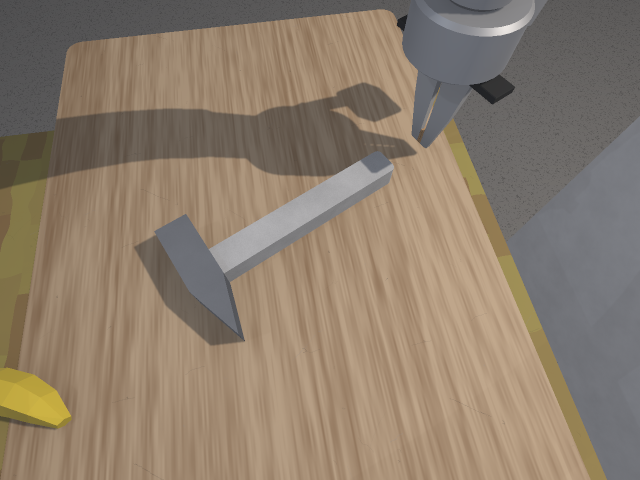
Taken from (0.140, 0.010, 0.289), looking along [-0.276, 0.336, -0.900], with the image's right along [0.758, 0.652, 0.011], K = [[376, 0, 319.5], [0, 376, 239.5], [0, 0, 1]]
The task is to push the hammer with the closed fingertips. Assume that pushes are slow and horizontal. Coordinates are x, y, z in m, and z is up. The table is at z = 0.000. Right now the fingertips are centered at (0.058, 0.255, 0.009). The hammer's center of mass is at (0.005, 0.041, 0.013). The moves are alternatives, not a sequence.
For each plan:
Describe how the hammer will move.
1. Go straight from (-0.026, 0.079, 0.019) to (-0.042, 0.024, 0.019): It slides, and turns counterclockwise by about 30° (seen from above).
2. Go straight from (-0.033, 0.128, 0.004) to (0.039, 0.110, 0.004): It slides, and turns clockwise by about 25° (seen from above).
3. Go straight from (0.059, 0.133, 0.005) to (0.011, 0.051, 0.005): It slides, and turns counterclockwise by about 35° (seen from above).
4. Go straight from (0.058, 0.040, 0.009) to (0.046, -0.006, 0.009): It slides, and turns clockwise by about 30° (seen from above).
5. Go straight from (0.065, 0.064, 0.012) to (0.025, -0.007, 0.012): It slides, and turns clockwise by about 40° (seen from above).
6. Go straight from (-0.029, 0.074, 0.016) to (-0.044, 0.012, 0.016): It slides, and turns counterclockwise by about 40° (seen from above).
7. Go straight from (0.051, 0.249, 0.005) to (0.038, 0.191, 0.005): It slides along with almost no turn.
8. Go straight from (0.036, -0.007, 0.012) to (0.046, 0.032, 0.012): It slides, and turns counterclockwise by about 20° (seen from above).
